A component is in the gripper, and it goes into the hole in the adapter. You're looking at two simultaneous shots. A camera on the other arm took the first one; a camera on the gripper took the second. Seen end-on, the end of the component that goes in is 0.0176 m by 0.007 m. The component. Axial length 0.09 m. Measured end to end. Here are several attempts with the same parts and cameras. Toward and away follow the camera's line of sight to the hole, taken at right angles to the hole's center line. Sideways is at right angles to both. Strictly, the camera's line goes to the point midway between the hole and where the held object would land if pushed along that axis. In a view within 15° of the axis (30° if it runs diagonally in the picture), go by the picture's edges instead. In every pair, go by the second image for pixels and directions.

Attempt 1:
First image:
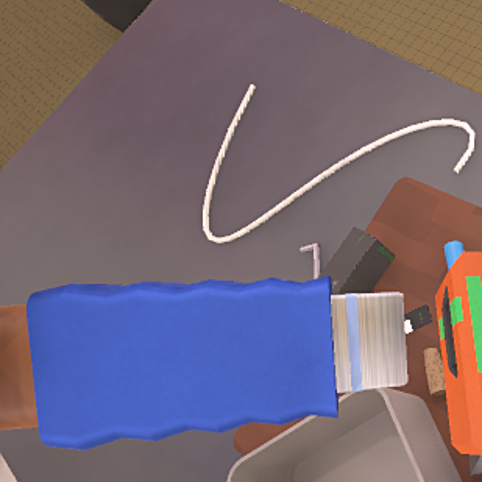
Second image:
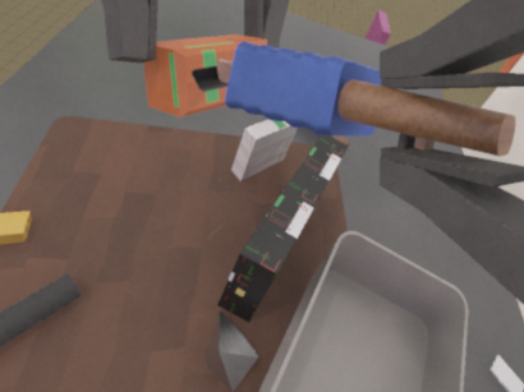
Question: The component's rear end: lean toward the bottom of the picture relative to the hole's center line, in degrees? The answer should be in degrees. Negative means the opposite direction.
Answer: 0

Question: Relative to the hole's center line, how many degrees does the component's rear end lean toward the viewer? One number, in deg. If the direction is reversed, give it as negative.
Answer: 0

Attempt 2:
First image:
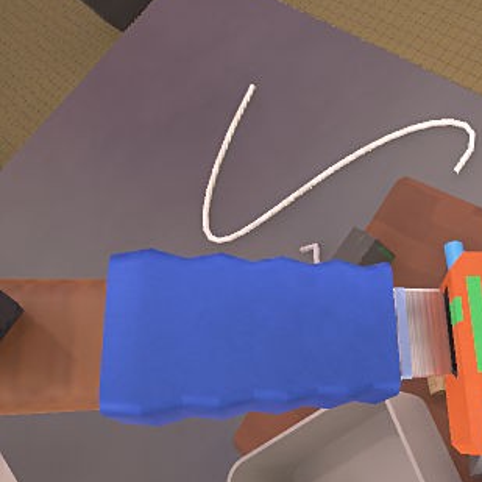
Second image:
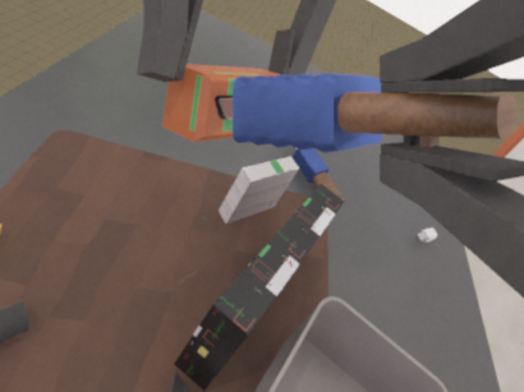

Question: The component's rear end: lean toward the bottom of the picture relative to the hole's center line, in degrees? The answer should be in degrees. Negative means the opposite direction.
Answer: -11

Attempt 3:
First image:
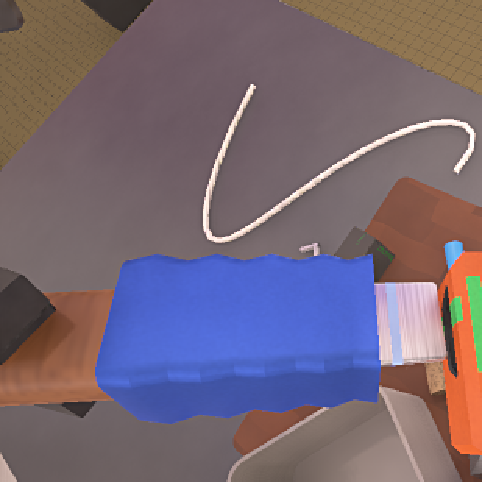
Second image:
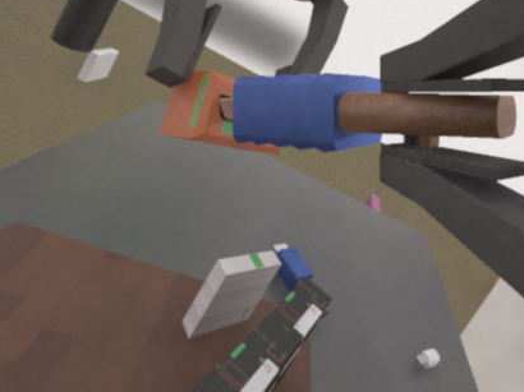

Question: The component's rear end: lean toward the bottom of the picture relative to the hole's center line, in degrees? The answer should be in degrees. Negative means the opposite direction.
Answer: 0

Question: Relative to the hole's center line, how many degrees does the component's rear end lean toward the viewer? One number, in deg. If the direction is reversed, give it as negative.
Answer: 1
